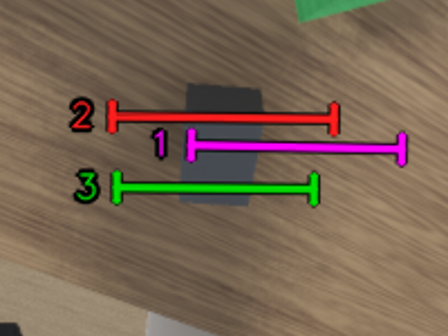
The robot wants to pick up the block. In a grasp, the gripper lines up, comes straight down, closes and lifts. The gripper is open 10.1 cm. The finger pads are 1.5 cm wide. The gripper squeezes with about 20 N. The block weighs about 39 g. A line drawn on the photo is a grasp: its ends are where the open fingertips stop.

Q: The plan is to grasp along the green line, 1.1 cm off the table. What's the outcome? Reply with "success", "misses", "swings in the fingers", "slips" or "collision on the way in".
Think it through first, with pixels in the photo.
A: Open fingertips: (116, 187) and (314, 189)
Way in: clear.
The fingers overlap it by 1.2 cm from their tips.
Width at the pads: 3.4 cm
Once gripped, the pads press on it head-on.
Weight: about 39 g
Center of mass: (218, 147), 2.5 cm horizontally from the middle of where it's gripped
The pads can hold that.
Answer: success
